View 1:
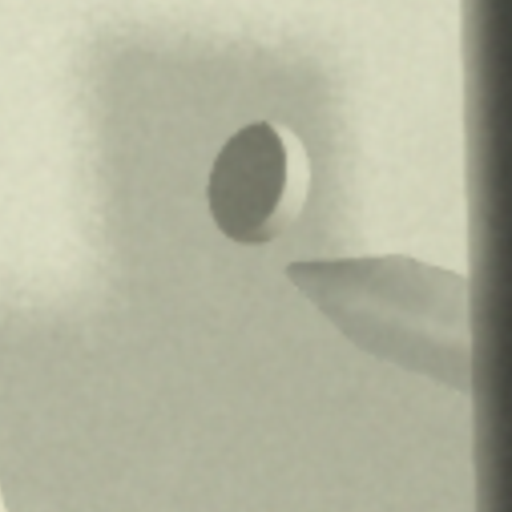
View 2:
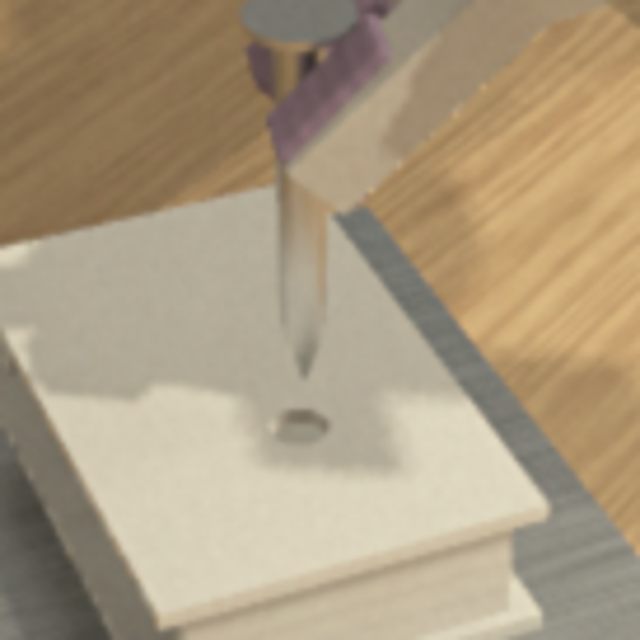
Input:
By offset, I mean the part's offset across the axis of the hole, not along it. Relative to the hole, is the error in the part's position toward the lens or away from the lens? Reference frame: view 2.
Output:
Away from the lens

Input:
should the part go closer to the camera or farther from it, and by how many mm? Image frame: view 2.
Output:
closer to the camera, 4.0 mm

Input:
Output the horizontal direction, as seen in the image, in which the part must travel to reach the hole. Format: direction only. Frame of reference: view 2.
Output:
left
